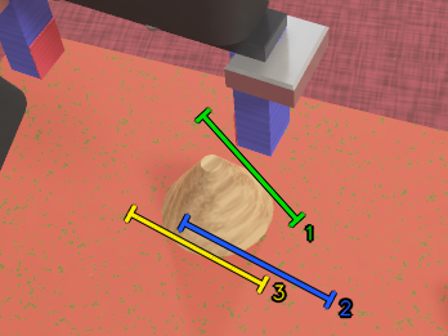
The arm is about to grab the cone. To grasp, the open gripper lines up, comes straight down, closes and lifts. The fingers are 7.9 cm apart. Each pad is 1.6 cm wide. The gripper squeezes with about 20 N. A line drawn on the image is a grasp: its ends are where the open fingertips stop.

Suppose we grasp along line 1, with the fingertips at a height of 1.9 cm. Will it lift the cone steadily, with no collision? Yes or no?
No
